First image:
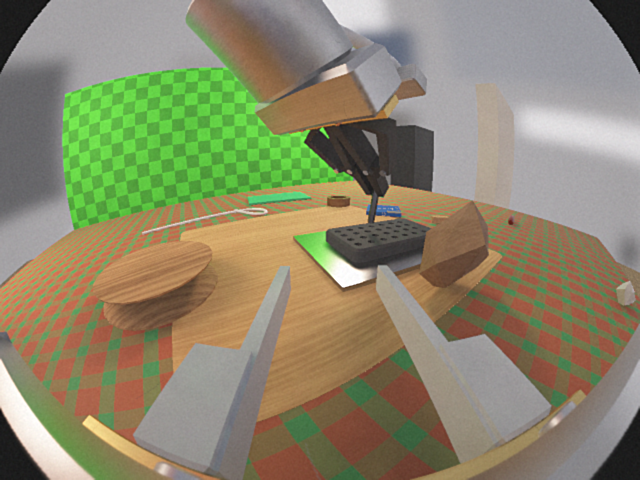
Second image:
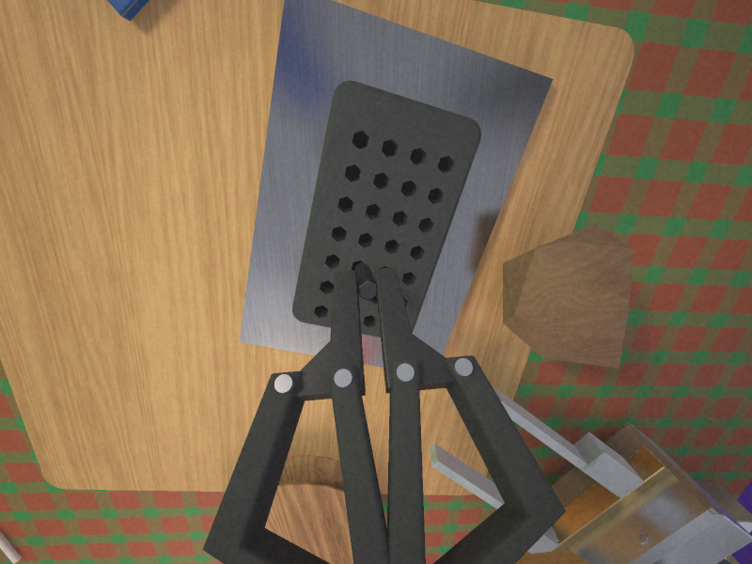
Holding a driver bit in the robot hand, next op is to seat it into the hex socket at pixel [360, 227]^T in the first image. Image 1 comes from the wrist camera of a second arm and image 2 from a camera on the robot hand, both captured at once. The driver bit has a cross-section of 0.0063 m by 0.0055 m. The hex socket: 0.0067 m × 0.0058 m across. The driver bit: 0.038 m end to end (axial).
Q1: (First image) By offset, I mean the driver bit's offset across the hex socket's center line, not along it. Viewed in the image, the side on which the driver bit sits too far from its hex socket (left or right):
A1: Right
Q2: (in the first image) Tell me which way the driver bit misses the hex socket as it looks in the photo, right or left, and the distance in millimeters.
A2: Right, 9 millimeters
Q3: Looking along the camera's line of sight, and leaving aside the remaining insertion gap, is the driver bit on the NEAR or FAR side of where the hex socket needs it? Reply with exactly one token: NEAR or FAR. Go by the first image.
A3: NEAR
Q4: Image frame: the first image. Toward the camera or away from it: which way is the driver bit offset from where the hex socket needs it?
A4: Toward
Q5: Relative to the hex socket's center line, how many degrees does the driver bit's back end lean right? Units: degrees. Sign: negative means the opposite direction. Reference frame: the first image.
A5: +8
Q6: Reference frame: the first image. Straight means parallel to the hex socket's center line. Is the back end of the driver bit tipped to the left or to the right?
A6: right
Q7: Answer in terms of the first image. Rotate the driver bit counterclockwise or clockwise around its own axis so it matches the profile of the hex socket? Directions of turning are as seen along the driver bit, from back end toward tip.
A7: clockwise
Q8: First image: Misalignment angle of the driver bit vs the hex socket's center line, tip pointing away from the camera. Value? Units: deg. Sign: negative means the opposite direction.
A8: -7
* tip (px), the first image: (370, 223)
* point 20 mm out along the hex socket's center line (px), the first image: (361, 207)
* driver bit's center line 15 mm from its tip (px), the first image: (373, 206)
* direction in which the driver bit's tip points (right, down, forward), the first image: [-0.14, 0.96, 0.25]
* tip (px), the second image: (362, 269)
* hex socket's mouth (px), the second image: (332, 261)
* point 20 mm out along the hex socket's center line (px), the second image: (329, 279)
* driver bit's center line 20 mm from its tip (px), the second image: (364, 279)
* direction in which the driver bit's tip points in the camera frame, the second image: [-0.09, -0.20, 0.97]
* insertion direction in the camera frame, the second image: [-0.07, -0.38, 0.92]
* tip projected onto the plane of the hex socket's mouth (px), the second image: (361, 263)
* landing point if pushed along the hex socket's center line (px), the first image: (370, 231)
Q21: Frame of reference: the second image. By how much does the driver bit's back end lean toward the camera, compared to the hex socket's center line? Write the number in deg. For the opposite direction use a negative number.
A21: +11
